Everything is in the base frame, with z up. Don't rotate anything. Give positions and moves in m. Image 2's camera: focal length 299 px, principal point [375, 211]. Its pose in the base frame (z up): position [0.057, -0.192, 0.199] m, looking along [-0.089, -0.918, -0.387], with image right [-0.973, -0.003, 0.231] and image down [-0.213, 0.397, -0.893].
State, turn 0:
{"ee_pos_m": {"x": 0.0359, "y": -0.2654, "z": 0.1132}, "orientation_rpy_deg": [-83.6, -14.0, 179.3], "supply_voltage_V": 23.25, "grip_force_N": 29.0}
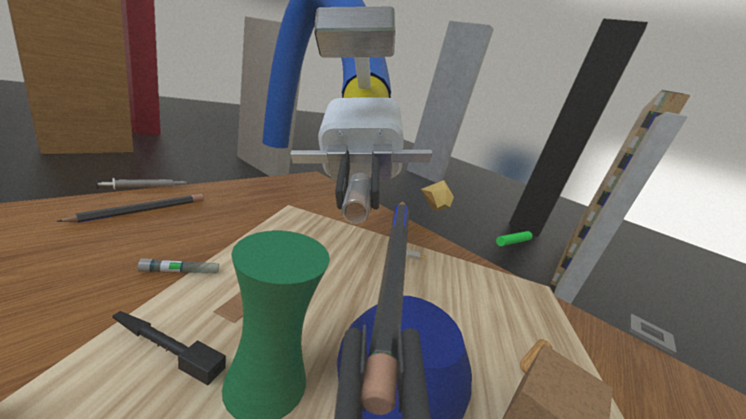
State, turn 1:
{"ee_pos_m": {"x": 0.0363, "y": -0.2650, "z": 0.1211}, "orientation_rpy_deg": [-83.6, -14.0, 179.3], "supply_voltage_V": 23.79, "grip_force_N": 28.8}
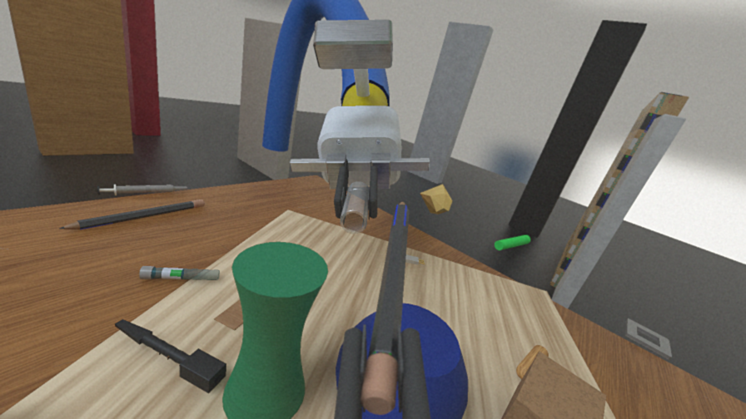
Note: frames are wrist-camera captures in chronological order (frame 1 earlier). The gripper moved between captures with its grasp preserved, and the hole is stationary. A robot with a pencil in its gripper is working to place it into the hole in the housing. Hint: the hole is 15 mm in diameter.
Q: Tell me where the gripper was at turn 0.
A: {"x": 0.0359, "y": -0.2654, "z": 0.1132}
